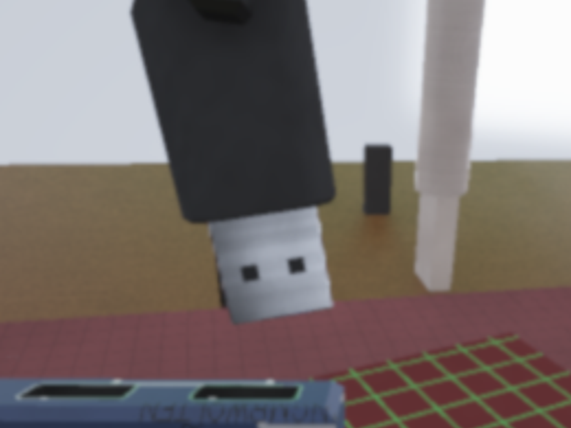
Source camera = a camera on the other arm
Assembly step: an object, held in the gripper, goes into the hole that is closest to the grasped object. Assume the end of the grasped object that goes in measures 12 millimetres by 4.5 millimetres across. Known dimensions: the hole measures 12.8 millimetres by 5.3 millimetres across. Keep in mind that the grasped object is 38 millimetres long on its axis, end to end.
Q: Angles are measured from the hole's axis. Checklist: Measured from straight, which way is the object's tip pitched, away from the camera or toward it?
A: The tip is pitched 3° away from the camera.
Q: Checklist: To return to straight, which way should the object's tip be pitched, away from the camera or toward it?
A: The tip should be pitched 3° toward the camera.
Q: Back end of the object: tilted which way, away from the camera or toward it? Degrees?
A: Toward the camera, 3°
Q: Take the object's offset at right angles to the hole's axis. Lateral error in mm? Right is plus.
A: 5 mm
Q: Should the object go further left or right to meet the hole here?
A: left
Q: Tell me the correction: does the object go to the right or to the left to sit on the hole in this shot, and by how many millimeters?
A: To the left, 5 millimeters
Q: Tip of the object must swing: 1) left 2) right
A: 1
